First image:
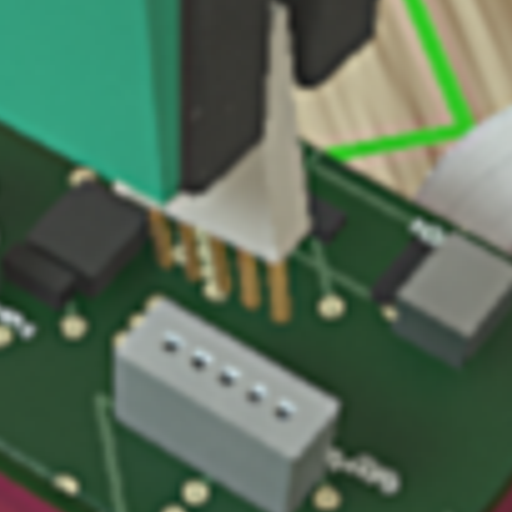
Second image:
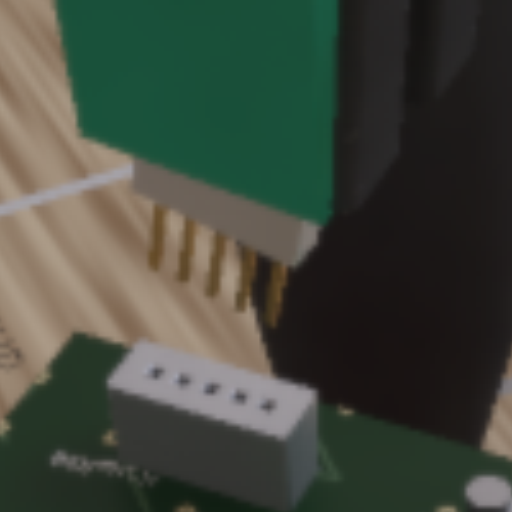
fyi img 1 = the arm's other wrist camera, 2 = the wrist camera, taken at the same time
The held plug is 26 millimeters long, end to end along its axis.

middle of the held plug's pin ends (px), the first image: (223, 289)
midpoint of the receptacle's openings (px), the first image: (226, 377)
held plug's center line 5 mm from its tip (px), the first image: (215, 237)
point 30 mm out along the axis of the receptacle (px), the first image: (253, 84)
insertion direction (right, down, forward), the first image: [-0.03, 0.42, 0.91]
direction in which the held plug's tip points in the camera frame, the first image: [0.14, 0.51, 0.85]
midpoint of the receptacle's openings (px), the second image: (210, 388)
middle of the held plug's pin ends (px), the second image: (212, 294)
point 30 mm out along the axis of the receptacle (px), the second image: (179, 52)
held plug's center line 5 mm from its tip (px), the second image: (219, 243)
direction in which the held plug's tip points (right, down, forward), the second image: [-0.14, 0.55, 0.82]
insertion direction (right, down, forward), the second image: [0.04, 0.61, 0.79]
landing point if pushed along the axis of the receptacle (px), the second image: (220, 390)
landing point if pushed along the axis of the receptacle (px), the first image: (216, 372)
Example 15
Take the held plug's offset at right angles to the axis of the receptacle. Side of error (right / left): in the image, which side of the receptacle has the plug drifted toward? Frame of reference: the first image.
Left
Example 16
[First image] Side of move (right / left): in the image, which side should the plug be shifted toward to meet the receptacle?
Right
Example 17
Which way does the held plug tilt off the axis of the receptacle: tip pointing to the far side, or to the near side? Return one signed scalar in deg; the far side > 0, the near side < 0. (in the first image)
-4.9
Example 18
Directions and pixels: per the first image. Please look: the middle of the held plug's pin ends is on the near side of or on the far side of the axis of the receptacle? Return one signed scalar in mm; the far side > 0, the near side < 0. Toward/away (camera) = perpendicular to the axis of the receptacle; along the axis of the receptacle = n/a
0.4
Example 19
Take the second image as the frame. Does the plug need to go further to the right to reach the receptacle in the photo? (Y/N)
N
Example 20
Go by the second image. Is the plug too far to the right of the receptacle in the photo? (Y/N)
Y
